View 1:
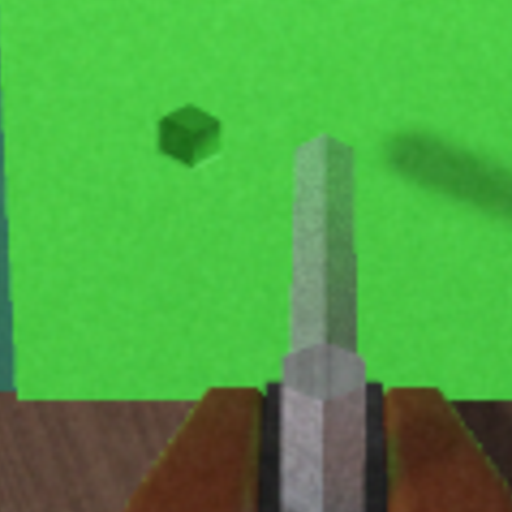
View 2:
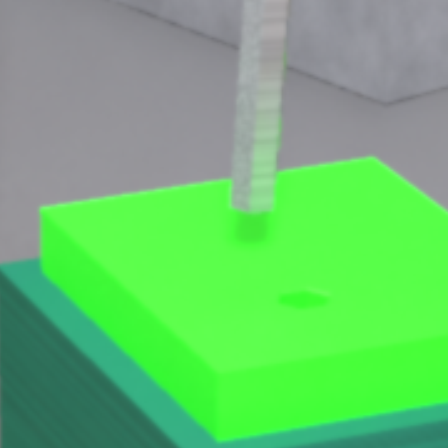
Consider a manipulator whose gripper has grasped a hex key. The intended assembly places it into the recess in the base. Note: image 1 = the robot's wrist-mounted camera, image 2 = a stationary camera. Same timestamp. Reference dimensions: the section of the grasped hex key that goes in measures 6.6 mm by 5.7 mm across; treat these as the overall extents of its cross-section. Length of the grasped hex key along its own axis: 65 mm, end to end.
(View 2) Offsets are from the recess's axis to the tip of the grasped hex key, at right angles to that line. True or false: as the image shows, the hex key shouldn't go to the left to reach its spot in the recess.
True
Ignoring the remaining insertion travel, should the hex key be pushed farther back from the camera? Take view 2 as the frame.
No.
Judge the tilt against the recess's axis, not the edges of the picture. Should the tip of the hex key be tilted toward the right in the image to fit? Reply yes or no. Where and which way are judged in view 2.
yes
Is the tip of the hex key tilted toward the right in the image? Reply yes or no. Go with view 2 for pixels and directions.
no
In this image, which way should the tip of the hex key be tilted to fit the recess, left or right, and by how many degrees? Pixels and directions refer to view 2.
Right, 4 degrees
